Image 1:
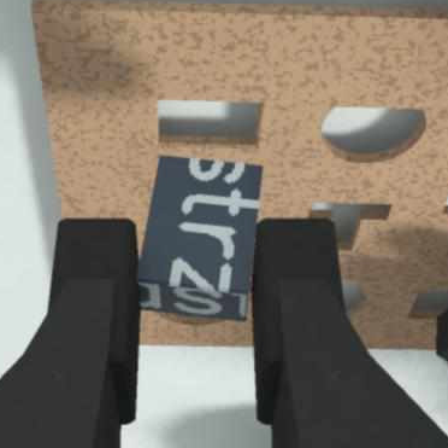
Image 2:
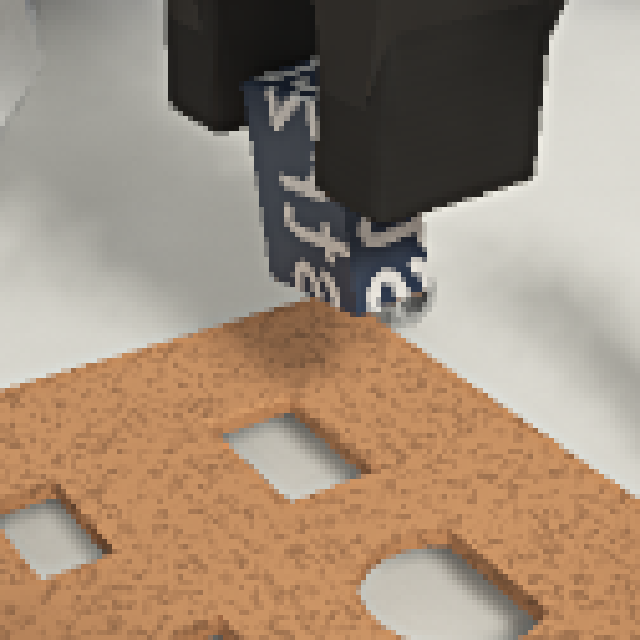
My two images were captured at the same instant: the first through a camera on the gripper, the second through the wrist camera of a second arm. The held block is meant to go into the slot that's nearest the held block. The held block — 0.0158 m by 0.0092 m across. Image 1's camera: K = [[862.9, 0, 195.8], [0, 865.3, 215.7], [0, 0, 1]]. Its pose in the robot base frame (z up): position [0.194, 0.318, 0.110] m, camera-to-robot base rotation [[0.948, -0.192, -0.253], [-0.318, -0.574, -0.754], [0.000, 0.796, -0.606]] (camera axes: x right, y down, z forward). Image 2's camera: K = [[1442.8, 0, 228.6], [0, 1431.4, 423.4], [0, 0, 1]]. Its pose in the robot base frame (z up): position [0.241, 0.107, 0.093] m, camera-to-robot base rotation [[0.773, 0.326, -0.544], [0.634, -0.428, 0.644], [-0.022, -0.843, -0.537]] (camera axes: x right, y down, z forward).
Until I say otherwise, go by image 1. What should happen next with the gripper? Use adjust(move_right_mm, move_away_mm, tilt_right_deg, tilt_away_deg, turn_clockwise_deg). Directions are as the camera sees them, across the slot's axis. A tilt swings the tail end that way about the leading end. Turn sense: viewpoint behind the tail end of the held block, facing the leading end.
adjust(-0.4, 7.2, 8, -4, 2)

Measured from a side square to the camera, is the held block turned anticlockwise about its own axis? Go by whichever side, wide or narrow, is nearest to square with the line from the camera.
Yes
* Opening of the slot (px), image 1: x=208, y=125
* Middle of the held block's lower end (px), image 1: x=211, y=176
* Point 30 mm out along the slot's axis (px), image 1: x=209, y=268
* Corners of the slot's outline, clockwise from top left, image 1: x=158, y=102, x=260, y=104, x=255, y=147, x=158, y=145
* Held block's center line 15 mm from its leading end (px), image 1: x=198, y=258
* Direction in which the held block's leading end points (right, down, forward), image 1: [0.13, -0.83, 0.54]
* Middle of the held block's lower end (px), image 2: x=348, y=285
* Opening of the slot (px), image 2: x=290, y=444
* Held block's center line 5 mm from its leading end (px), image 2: x=342, y=241
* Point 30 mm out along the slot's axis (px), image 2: x=290, y=192
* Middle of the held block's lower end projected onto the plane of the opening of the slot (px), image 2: x=344, y=425
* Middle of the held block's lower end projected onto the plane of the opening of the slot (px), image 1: x=210, y=95

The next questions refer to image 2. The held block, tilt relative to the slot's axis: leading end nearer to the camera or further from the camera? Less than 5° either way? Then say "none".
none

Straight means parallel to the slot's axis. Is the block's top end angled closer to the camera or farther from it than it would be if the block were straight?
It's angled farther from the camera.
